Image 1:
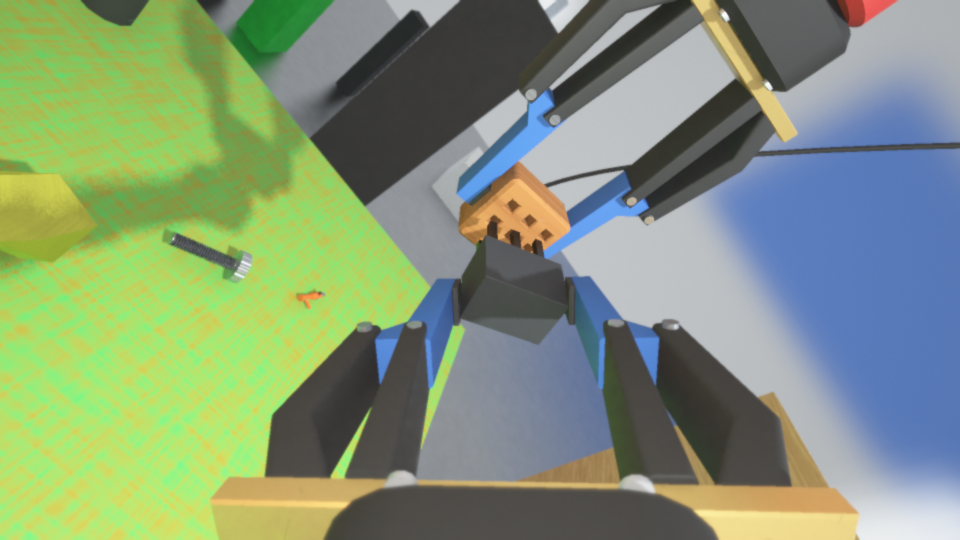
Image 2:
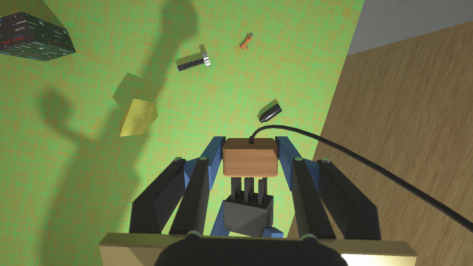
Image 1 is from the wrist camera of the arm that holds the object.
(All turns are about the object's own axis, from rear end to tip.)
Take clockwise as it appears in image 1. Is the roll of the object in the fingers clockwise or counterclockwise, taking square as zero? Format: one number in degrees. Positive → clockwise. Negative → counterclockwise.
+29
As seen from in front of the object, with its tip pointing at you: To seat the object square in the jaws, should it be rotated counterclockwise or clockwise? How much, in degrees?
29° clockwise
